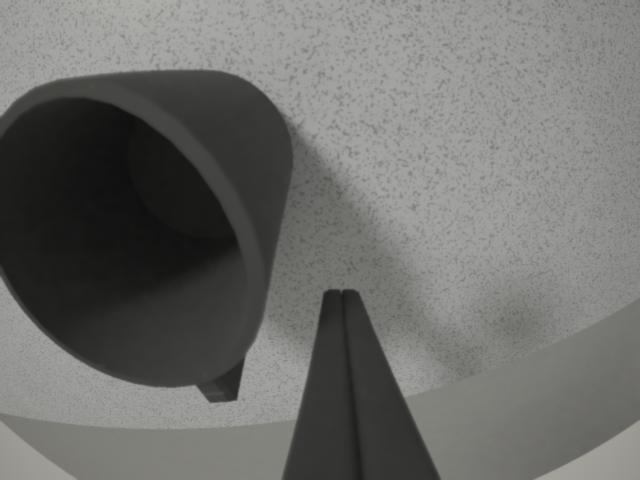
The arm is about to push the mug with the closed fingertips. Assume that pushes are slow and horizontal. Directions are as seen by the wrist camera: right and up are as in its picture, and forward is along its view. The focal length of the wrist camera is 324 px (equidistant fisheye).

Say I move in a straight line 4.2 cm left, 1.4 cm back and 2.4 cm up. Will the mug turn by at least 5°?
Yes.
